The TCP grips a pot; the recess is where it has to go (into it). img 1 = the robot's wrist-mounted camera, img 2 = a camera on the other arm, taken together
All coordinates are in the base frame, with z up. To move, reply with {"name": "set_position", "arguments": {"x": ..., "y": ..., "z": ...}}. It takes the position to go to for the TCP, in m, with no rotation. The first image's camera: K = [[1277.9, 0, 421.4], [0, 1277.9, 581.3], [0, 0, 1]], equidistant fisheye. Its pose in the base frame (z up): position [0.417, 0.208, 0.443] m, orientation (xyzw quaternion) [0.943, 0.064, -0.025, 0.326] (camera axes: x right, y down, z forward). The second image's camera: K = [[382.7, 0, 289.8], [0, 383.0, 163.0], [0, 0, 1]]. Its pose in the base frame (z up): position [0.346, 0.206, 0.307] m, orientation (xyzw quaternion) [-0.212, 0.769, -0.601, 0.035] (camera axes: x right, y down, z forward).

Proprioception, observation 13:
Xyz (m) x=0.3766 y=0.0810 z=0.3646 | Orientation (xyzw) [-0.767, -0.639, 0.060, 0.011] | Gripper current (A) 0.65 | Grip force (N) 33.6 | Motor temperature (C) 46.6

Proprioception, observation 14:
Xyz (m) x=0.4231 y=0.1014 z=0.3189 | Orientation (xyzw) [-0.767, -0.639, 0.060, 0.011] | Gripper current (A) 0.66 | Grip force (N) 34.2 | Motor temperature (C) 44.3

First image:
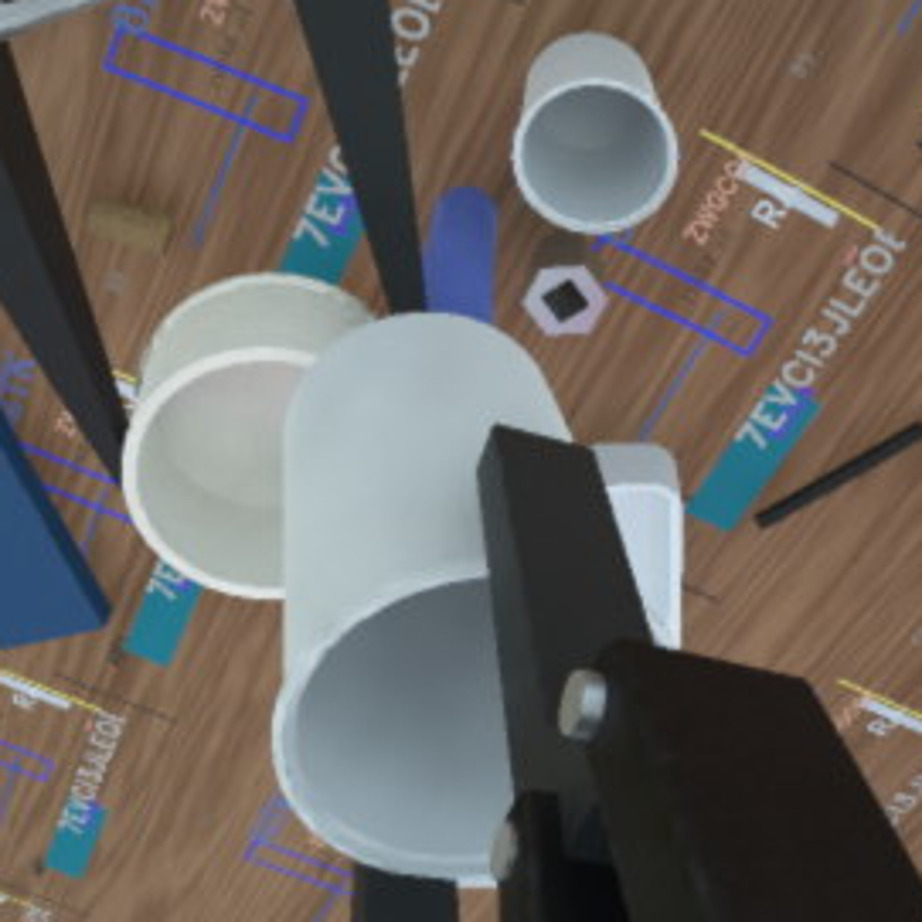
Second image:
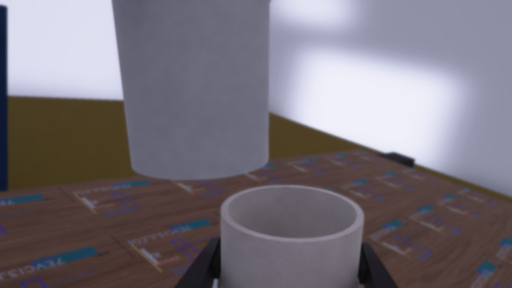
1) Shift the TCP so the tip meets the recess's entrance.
{"name": "set_position", "arguments": {"x": 0.3955, "y": 0.0777, "z": 0.3030}}

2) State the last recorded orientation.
[-0.767, -0.639, 0.060, 0.011]
